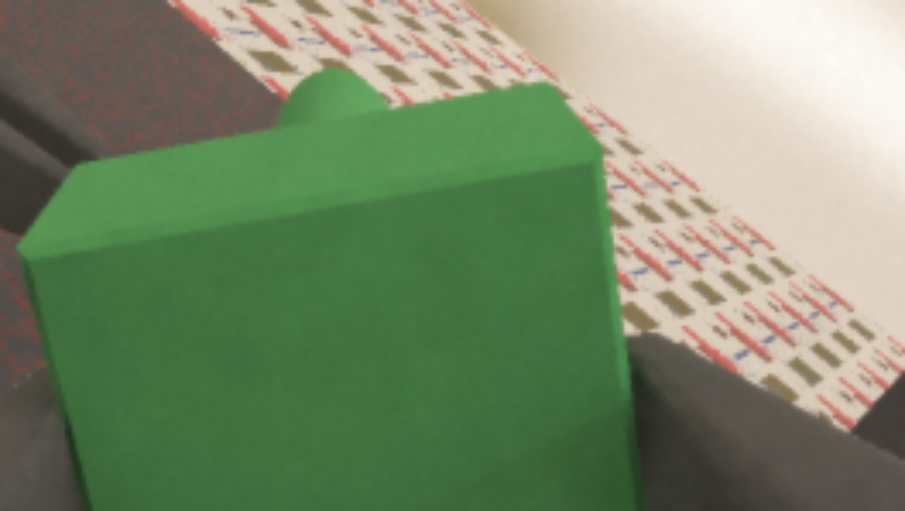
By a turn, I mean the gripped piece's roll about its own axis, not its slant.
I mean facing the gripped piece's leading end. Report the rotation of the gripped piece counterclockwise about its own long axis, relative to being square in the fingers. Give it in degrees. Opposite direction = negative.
-7

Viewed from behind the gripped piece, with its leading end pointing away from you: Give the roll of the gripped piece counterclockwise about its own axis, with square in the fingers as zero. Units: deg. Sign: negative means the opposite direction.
7
